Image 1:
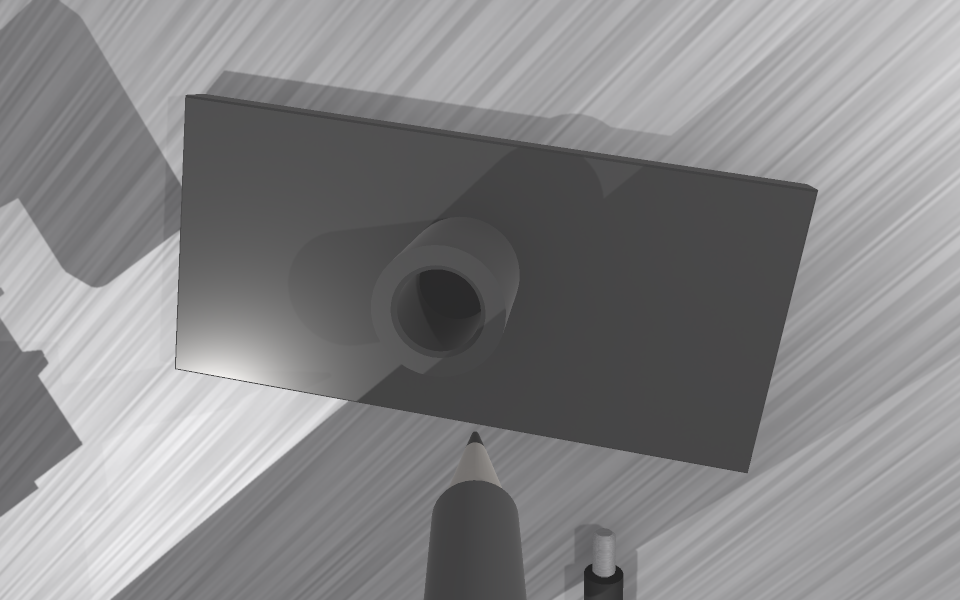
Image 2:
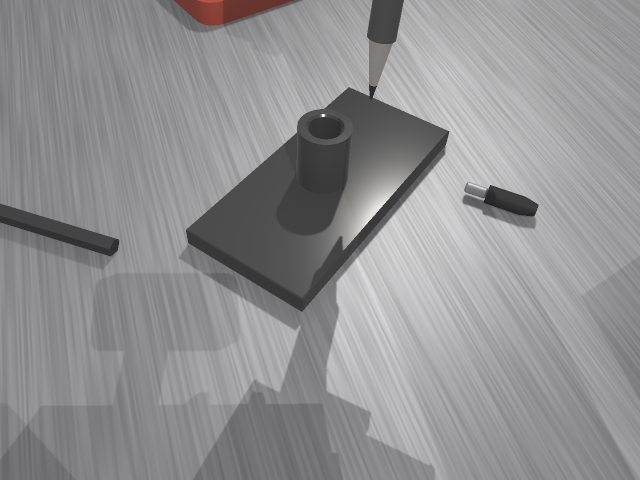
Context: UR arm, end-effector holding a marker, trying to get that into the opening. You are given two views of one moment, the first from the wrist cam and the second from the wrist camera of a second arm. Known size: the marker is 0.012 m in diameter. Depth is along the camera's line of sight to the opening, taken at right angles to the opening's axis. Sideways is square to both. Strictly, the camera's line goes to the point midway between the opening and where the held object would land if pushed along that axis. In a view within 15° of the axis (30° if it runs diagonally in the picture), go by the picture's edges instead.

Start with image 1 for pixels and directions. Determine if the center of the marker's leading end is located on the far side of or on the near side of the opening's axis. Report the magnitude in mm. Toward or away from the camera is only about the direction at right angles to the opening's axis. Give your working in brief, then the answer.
Image 1: leading end at (475, 434), opening at (437, 312)
Image 2: leading end at (370, 98), opening at (325, 126)
Let g be the gap along the axis, d the offset away from image 1's camera, and s the offset to the right in image 1
s ≈ 14.9 mm
In image 1 it looks 14.0 mm out along the axis: 0.33 g + 0.93 d - 0.14 s = 14.0
In image 2 it looks 12.9 mm out along the axis: 0.78 g - 0.46 d + 0.43 s = 12.9
Solving: g = 15.3 mm, d = 11.9 mm
Final answer: 11.9 mm to the far side
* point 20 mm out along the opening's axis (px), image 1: (415, 346)
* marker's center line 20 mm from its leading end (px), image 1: (475, 492)
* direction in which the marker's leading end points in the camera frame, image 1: [0.00, -0.26, 0.97]
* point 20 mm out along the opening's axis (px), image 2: (327, 89)
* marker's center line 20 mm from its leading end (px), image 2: (378, 55)
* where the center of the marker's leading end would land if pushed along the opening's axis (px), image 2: (367, 127)
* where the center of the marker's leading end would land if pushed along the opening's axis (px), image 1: (486, 400)

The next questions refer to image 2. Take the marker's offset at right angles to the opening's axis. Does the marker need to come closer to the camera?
Yes.

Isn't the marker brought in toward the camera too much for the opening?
No
